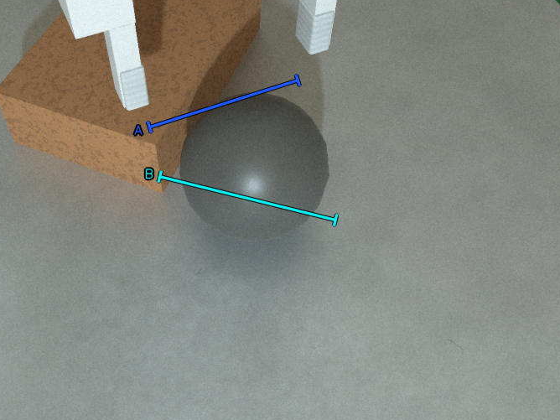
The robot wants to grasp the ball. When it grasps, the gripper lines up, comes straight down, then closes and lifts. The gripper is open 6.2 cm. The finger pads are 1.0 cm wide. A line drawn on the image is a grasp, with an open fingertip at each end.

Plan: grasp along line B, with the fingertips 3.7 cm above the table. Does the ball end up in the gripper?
No.
